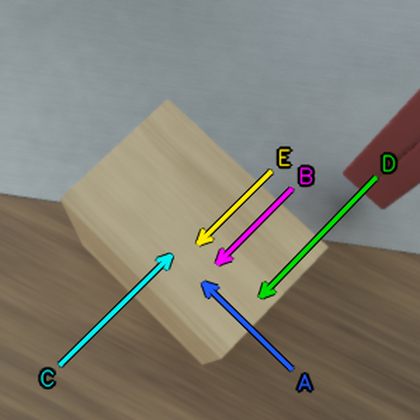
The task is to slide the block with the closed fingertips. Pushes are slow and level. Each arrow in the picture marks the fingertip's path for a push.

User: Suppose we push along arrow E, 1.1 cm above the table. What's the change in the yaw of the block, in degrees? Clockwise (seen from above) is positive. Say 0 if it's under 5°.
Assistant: 0
